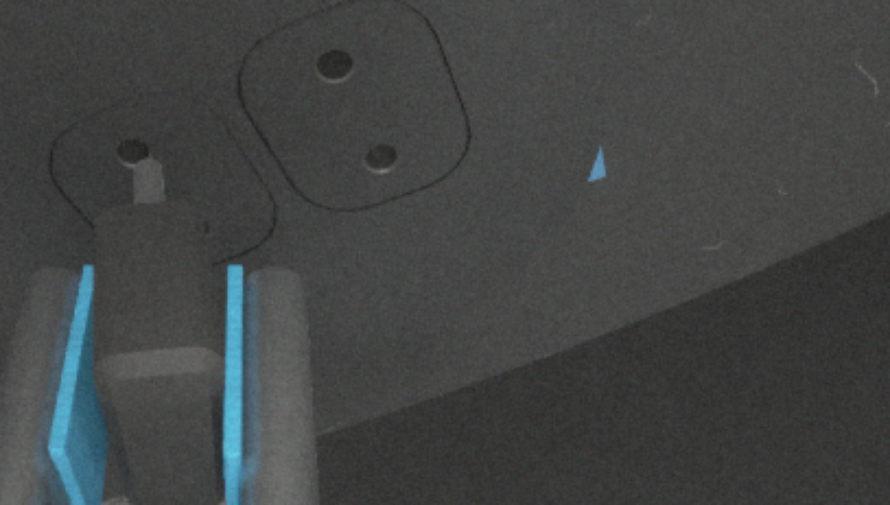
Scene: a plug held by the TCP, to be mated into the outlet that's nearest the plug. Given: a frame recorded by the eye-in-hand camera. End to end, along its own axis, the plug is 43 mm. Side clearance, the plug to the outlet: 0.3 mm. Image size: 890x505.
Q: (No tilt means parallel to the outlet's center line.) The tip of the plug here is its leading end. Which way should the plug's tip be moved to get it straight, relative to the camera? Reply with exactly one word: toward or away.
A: toward

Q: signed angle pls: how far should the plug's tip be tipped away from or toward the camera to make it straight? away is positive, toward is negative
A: -3.0°

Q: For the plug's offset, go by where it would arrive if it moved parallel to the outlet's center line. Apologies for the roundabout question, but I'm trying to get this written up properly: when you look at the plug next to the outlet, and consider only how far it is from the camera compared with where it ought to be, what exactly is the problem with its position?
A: It's too far from the camera

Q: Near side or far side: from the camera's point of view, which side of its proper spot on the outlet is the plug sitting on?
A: Far side

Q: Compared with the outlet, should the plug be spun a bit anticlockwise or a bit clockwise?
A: anticlockwise

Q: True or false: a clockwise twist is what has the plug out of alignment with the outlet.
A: True

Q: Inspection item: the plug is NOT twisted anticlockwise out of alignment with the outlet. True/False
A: True

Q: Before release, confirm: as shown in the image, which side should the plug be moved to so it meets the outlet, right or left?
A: Right

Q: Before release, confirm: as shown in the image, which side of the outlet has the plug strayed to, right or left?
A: Left

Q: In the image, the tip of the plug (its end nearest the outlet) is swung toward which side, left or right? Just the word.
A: left
